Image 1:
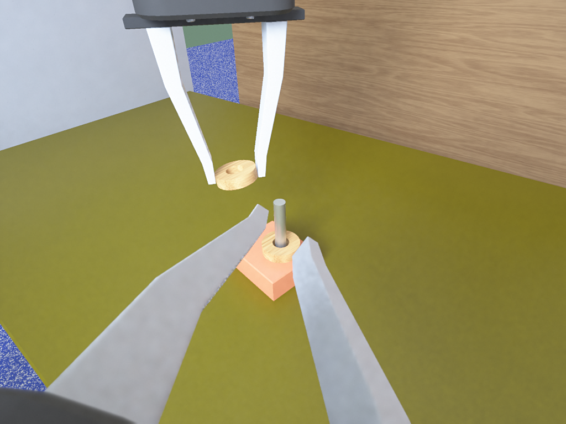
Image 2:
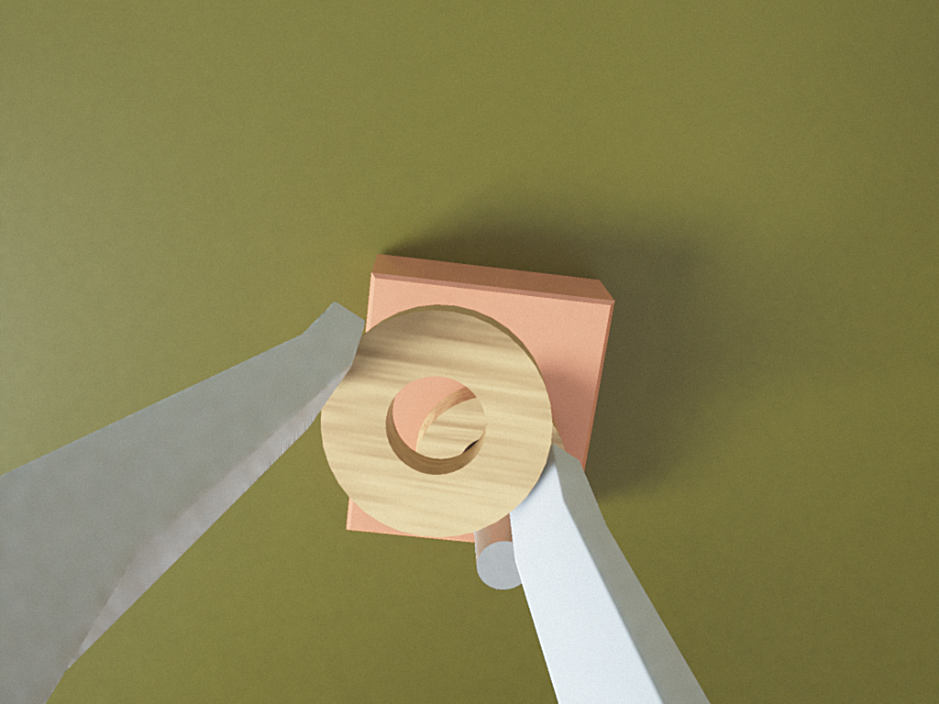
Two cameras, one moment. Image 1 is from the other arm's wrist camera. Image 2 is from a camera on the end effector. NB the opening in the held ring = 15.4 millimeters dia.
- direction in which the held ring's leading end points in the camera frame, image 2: [0.05, -0.15, 0.99]
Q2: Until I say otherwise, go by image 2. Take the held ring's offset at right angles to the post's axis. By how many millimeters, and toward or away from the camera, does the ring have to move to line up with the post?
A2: 37 mm away from the camera.
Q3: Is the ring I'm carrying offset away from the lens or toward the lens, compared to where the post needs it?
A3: It's offset toward the lens.
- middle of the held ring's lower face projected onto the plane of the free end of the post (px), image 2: (439, 384)
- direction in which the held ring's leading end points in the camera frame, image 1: [0.18, 0.82, 0.55]
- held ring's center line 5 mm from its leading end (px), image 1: (236, 174)
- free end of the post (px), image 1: (279, 202)
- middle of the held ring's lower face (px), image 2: (440, 412)
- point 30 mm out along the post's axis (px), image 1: (278, 170)
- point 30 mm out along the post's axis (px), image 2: (516, 663)
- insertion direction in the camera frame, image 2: [-0.02, -0.30, 0.95]
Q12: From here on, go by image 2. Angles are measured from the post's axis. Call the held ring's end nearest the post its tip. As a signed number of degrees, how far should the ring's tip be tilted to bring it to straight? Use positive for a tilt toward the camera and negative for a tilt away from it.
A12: +9.1°
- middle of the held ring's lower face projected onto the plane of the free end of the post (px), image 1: (239, 193)
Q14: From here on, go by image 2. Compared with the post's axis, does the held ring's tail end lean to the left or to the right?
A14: left
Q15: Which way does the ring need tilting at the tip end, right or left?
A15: Left
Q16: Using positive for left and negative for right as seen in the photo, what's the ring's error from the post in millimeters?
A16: +9 mm
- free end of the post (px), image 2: (503, 565)
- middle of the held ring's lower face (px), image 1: (237, 179)
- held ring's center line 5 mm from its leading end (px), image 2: (437, 419)
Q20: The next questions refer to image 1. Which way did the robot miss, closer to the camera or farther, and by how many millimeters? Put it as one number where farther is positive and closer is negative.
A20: +18 mm
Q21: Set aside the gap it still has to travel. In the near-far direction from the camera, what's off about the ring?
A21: It's too far from the camera.
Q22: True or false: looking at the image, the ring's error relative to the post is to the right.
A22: False
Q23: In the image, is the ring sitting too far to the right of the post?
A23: No
